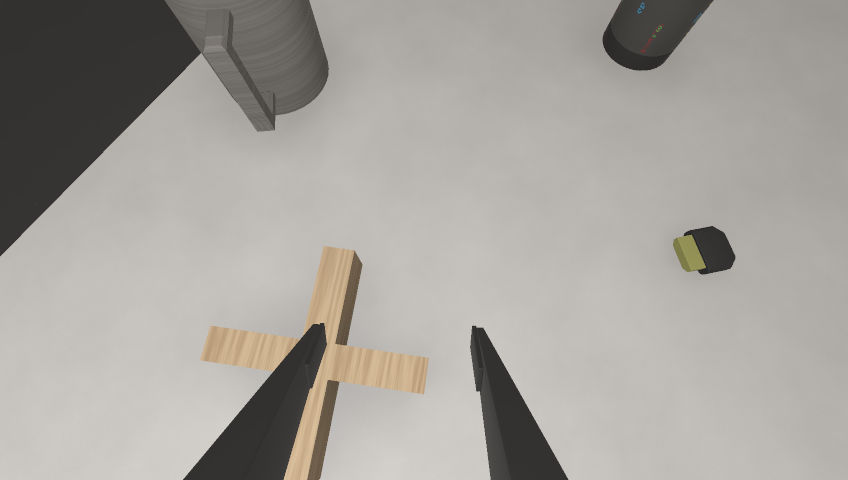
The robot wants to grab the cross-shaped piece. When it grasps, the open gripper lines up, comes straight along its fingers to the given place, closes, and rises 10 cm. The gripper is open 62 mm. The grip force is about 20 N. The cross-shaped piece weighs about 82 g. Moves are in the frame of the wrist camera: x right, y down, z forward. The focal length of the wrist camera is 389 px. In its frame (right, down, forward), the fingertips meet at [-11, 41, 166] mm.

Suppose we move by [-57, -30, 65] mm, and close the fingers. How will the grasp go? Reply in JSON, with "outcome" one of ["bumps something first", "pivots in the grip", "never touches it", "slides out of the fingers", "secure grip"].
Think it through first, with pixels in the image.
Open fingertips: [257, 256] and [361, 258]
Their height above the table: 27 mm
Way in: clear.
The fingers overlap it by 14 mm from their tips.
Width at the pads: 18 mm
Once gripped, the pads press on it head-on.
Weight: about 82 g
Center of mass: [322, 359]
The pads can hold that.
Answer: {"outcome": "secure grip"}
